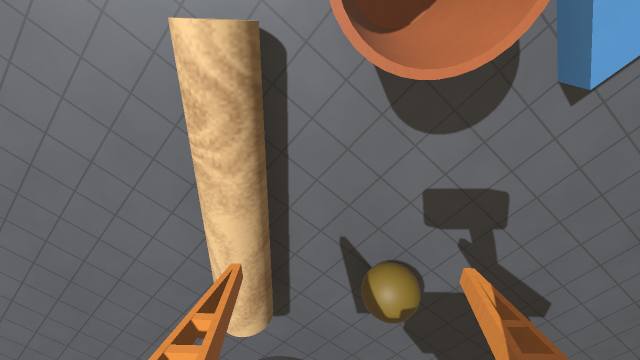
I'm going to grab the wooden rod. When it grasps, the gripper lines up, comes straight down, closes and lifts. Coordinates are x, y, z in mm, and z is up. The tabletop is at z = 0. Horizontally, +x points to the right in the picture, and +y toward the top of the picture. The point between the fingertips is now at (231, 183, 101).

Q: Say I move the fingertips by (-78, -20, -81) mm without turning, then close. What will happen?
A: It's held firmly, and lifts cleanly.
